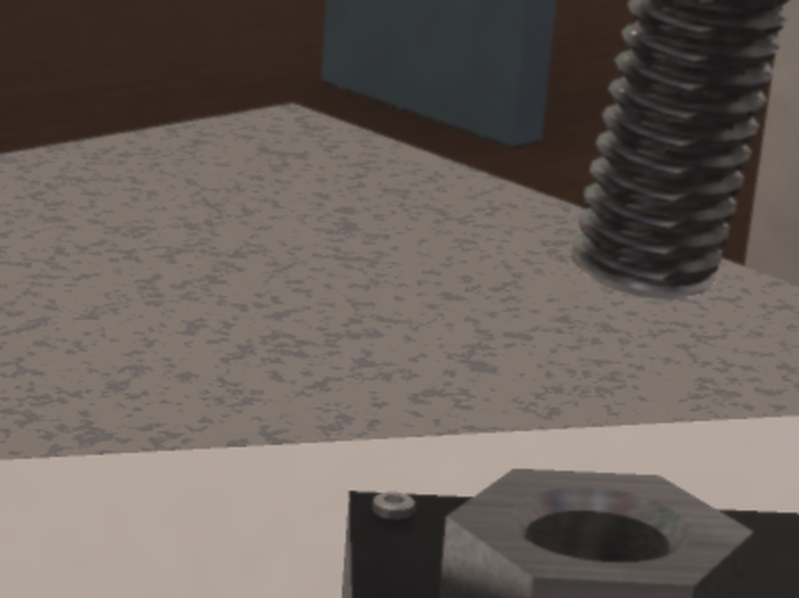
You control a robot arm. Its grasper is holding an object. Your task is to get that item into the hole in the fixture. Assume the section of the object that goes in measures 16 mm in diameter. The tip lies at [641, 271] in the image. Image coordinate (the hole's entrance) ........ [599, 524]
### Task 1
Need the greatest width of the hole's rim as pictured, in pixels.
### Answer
146
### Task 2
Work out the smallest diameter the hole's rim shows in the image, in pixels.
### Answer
58
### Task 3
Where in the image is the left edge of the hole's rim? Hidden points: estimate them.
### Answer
[527, 516]
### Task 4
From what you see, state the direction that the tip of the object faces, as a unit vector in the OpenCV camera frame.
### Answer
[-0.11, 0.85, 0.52]
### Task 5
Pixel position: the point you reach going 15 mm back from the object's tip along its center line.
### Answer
[675, 138]
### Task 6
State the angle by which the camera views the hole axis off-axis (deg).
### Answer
66.0
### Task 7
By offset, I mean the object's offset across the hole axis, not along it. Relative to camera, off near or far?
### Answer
Near
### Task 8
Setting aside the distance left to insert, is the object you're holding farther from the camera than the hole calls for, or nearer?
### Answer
Nearer
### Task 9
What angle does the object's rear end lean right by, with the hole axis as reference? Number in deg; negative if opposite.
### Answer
6.7
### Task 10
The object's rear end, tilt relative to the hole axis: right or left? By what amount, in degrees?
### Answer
6.7 degrees right
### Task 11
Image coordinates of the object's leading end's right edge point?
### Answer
[708, 284]
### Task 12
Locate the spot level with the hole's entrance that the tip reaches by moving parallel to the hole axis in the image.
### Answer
[609, 530]
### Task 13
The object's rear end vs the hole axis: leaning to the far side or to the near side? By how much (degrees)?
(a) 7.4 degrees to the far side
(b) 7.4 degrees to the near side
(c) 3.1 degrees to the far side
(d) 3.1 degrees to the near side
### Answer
d
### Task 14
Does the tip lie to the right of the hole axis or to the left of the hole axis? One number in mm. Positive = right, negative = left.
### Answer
1.2
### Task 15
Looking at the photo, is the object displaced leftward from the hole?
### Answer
No
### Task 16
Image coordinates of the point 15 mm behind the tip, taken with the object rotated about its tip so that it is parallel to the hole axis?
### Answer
[658, 134]
